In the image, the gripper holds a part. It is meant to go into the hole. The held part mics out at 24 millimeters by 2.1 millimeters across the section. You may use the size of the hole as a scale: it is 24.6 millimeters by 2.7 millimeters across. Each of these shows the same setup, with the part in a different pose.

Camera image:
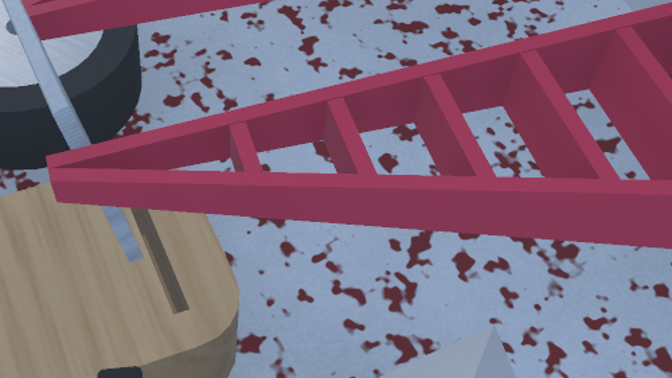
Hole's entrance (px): (156, 250)
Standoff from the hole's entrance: 17 mm

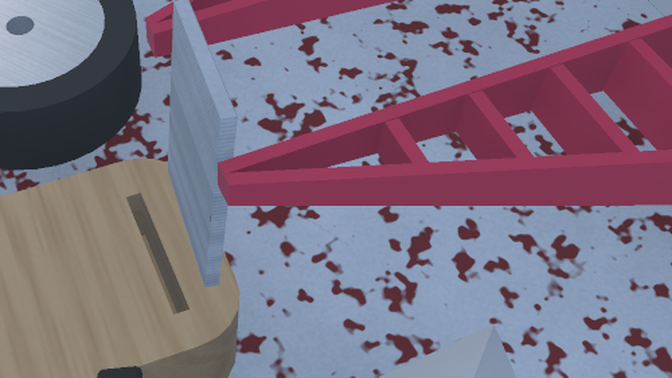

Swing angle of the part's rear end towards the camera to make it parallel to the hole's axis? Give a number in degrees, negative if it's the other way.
7
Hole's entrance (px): (156, 250)
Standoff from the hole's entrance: 12 mm

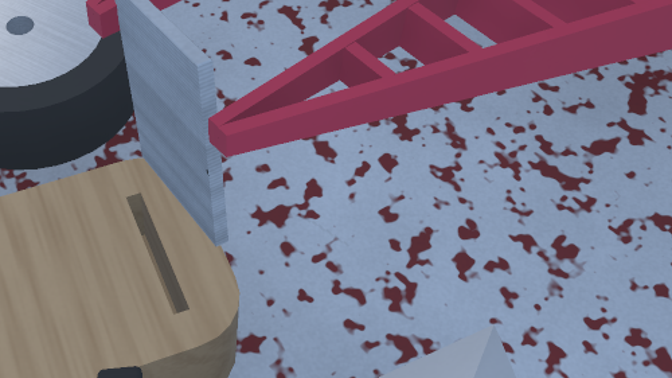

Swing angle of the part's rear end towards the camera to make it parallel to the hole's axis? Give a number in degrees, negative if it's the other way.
9
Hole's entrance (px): (156, 250)
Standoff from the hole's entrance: 12 mm
